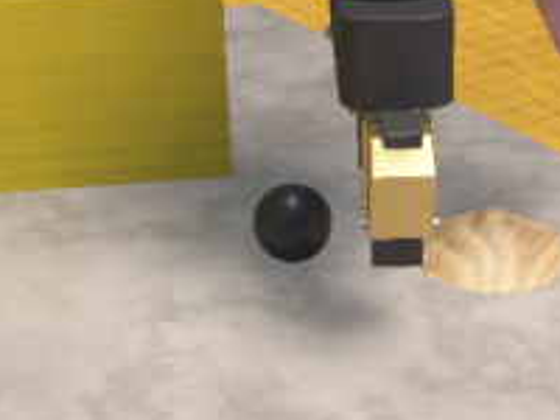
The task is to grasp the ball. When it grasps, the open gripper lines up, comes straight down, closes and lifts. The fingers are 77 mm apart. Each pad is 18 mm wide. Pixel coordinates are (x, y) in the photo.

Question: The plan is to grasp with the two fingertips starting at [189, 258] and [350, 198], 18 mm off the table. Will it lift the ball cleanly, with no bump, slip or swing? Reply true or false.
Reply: true
